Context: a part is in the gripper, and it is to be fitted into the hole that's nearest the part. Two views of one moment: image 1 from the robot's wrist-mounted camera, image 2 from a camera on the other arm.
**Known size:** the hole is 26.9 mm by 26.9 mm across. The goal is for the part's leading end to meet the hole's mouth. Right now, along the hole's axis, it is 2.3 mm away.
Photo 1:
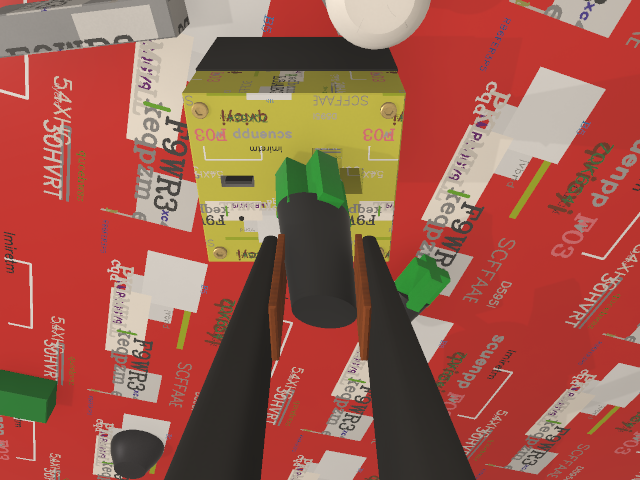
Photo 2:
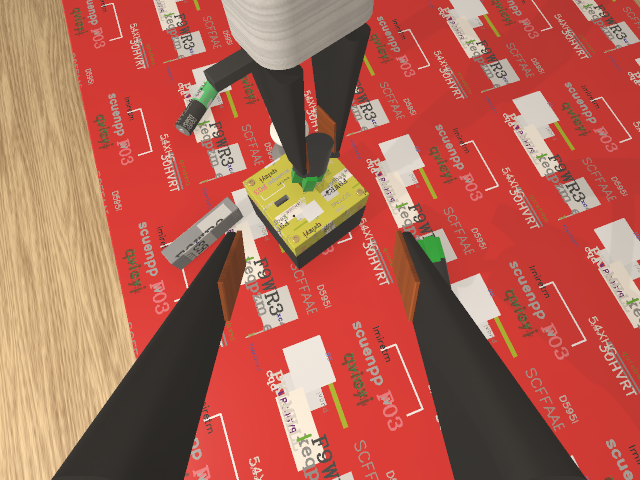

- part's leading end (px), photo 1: (309, 176)
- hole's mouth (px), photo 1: (326, 181)
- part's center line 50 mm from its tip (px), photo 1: (321, 280)
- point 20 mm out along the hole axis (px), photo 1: (327, 209)
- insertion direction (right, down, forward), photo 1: [0.00, -0.58, 0.82]
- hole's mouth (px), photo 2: (314, 177)
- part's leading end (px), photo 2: (306, 178)
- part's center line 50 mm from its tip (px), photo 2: (316, 150)
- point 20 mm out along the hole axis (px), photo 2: (314, 165)
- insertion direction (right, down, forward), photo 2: [0.00, 0.30, 0.95]
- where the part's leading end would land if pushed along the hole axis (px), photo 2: (306, 179)
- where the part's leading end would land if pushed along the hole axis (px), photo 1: (309, 173)
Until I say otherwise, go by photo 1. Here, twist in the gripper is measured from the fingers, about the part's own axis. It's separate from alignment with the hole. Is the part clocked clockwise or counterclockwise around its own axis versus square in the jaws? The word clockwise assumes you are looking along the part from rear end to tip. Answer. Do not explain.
clockwise
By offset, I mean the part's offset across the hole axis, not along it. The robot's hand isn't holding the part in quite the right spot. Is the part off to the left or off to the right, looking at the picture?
It's off to the left.
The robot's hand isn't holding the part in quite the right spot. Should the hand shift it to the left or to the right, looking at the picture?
It should shift it to the right.
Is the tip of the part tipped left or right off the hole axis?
left
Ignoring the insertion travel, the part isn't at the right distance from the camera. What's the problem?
It's too close to the camera.
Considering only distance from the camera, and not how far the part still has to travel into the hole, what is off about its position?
It is too close to the camera
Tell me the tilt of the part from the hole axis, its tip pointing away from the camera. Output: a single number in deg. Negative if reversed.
-9.3
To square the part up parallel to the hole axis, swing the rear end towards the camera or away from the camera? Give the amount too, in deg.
towards, 9.3 deg
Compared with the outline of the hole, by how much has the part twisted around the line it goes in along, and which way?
Clockwise, 30.7°.
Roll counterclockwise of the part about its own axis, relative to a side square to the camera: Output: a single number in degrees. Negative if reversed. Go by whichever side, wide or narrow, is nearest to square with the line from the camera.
-35.4
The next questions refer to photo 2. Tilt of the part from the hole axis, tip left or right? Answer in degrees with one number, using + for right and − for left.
-9.3
